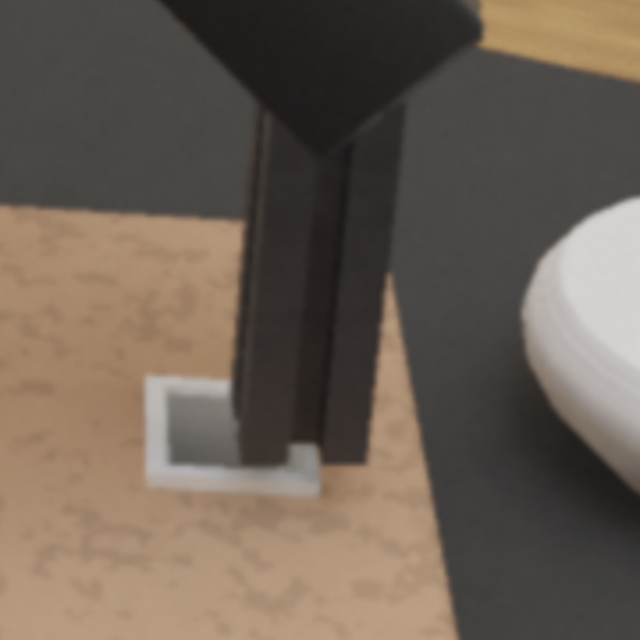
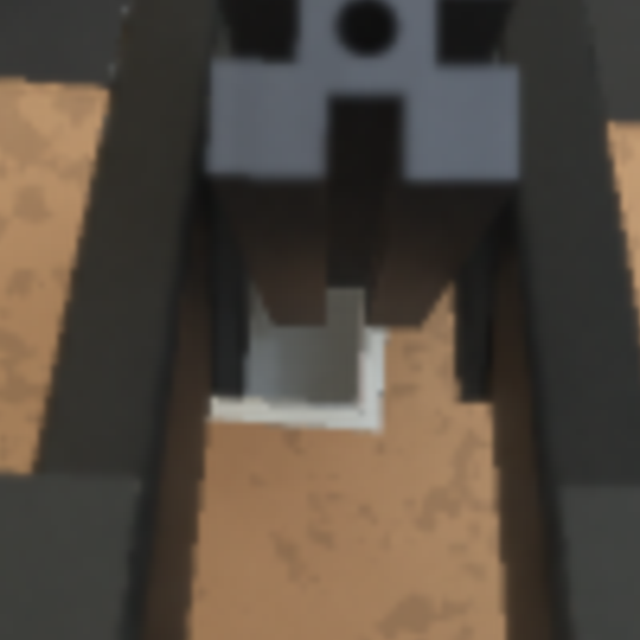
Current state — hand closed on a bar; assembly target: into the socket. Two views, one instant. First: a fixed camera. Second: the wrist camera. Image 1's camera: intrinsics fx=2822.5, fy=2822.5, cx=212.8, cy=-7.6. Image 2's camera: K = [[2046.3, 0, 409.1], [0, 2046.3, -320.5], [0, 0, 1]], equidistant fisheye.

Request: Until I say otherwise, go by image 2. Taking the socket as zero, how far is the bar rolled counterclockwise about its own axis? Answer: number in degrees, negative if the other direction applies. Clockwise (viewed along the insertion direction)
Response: 3

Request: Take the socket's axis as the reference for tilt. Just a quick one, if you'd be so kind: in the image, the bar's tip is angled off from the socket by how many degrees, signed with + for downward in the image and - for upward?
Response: -2°

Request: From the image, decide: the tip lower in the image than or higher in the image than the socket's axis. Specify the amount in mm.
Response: higher, 7 mm

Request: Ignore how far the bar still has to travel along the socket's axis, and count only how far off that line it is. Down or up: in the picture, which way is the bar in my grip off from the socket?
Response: up
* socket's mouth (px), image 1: [230, 428]
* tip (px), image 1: [297, 428]
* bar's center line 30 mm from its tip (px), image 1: [317, 215]
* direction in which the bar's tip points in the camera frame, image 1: [-0.06, 0.89, 0.45]
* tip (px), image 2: [347, 254]
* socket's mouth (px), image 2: [286, 325]
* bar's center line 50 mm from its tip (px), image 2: [353, 191]
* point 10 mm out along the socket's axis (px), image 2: [283, 315]
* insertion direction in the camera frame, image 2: [-0.03, 0.41, 0.91]
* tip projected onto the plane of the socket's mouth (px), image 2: [347, 261]
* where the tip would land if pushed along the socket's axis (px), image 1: [292, 459]

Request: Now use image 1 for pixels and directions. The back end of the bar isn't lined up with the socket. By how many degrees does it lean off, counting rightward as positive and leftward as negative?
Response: -2°
